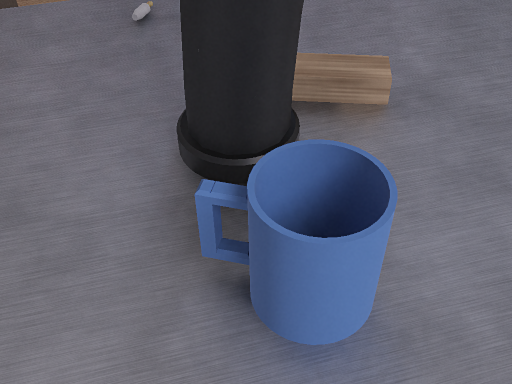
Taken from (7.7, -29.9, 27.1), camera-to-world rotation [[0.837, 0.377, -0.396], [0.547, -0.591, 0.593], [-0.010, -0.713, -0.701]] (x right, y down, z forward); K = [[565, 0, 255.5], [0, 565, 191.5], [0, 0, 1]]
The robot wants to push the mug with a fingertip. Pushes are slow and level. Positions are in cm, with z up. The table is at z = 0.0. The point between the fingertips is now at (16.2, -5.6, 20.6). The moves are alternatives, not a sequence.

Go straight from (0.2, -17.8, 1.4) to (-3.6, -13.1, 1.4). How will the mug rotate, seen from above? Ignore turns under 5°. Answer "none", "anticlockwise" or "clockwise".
clockwise

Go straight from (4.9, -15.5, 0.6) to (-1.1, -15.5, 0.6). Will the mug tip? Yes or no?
No

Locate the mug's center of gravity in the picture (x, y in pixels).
(303, 248)
